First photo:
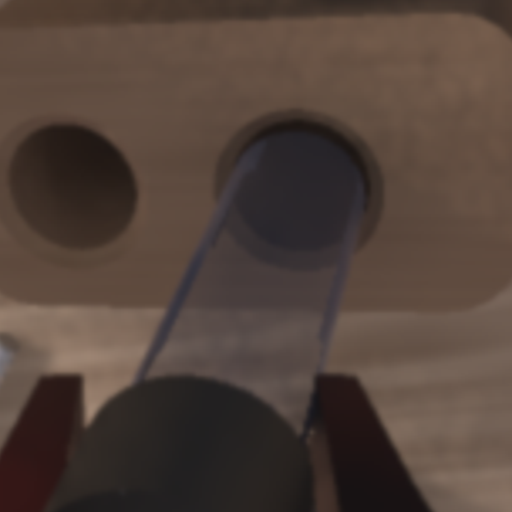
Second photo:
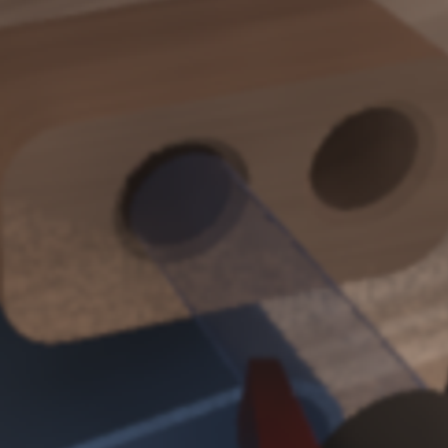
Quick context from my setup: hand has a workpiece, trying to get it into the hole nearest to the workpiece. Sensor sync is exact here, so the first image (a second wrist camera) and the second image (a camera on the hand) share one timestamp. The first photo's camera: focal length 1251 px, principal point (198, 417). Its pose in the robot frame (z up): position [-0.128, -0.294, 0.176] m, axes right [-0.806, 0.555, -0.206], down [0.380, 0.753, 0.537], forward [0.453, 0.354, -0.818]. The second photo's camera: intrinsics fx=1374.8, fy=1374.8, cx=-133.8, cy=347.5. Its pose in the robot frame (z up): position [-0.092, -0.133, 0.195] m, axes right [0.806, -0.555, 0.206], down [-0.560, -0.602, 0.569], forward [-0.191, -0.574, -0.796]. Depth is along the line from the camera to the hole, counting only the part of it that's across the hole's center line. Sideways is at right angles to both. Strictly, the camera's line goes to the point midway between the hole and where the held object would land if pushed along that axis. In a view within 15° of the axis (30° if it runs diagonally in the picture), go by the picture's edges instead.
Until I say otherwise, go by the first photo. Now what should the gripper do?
It's lined up and straight, so push it straight in.
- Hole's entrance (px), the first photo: (297, 193)
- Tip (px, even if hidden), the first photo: (297, 194)
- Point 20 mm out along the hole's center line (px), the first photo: (270, 269)
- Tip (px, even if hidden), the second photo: (182, 201)
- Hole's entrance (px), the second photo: (181, 202)
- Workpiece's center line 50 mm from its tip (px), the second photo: (358, 420)
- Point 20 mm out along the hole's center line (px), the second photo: (242, 277)
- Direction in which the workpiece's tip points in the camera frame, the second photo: [-0.21, -0.57, 0.80]
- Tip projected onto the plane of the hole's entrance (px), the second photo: (182, 201)
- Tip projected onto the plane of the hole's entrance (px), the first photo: (297, 194)
